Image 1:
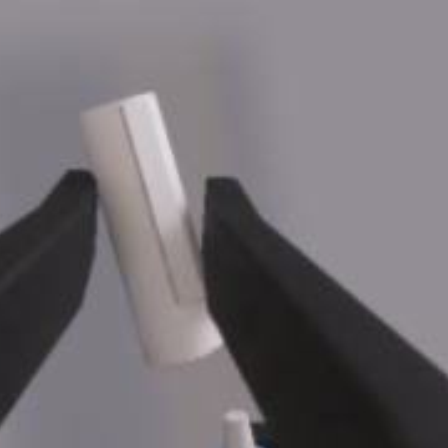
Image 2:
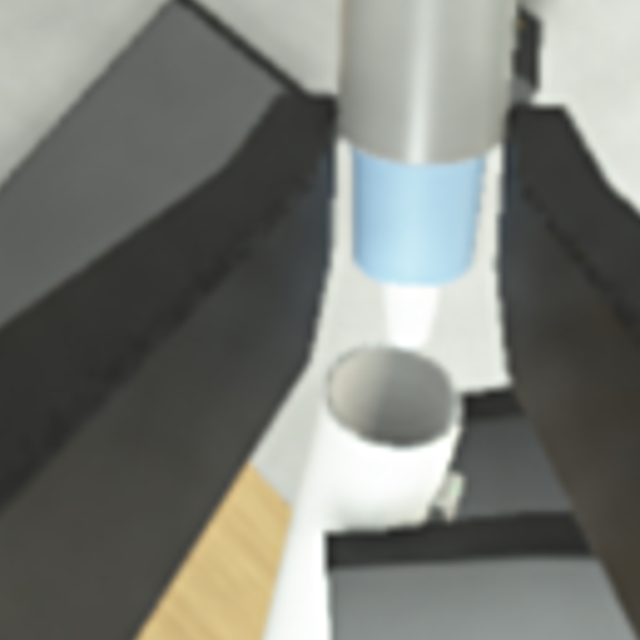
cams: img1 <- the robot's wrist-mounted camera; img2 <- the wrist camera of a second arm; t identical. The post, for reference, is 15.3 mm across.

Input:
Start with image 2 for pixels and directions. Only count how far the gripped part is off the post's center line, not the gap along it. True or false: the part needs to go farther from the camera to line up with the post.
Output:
False
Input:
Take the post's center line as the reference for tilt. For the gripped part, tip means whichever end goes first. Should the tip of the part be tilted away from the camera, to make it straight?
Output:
Yes
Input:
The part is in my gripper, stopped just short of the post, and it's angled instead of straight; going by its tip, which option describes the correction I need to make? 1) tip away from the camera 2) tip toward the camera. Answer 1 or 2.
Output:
1
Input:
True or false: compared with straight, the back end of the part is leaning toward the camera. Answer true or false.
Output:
false
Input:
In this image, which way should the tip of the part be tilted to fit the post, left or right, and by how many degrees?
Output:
Left, 8 degrees
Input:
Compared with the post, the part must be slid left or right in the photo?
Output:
Right
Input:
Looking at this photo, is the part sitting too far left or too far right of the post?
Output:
It's sitting too far left.
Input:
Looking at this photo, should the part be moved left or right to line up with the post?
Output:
It should be moved right.
